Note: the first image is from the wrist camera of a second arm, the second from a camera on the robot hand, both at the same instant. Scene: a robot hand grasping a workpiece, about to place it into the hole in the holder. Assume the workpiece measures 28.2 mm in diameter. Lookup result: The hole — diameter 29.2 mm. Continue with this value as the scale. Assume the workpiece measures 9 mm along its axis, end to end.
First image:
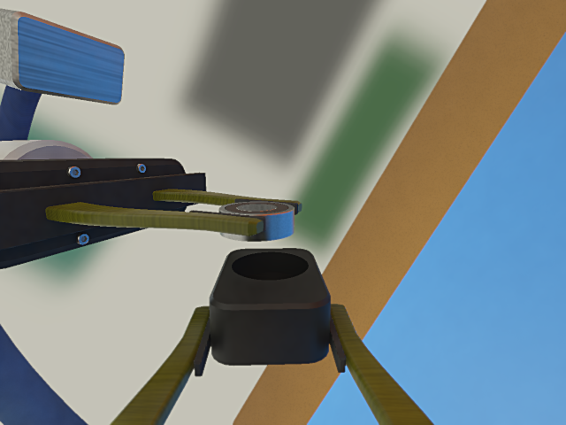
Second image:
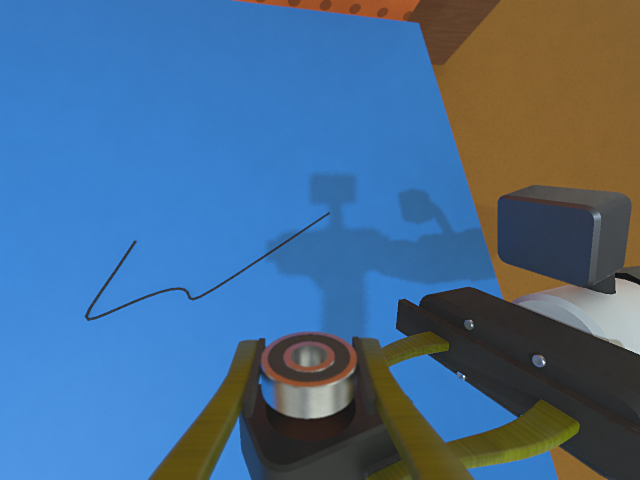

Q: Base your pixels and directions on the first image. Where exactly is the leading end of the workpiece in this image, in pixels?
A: [257, 230]
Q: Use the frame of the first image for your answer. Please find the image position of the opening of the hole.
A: [270, 264]
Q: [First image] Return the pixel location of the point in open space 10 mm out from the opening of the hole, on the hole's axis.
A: [270, 239]
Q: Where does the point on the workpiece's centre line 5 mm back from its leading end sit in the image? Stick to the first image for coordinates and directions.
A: [257, 218]
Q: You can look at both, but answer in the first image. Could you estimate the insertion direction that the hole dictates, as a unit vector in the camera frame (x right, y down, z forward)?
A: [0.00, 0.98, 0.19]
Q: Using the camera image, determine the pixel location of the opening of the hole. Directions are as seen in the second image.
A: [310, 404]
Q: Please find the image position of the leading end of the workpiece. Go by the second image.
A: [309, 382]
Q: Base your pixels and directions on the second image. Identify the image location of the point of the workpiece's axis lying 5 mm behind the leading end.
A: [309, 367]
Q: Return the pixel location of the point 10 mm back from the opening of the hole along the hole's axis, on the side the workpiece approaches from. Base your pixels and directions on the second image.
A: [310, 377]
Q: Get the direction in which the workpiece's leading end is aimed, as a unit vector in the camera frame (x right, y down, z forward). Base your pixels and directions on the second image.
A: [0.00, 0.97, 0.25]
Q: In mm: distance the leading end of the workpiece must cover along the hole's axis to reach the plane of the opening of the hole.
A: 12.4 mm
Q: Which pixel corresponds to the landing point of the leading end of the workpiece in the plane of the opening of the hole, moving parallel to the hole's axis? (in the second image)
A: [309, 417]
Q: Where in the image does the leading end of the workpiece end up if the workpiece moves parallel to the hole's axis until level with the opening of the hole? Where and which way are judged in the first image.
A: [257, 261]
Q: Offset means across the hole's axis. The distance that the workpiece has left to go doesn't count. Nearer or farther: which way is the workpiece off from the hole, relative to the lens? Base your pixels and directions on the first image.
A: Farther
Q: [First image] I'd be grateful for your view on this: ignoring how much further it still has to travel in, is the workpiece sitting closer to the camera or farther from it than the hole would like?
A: farther
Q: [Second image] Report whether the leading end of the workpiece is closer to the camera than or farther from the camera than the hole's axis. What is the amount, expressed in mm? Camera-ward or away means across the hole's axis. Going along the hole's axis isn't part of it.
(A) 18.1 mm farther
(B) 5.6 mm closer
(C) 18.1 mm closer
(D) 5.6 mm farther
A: B
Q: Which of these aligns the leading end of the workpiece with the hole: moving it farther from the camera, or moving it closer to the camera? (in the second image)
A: Farther
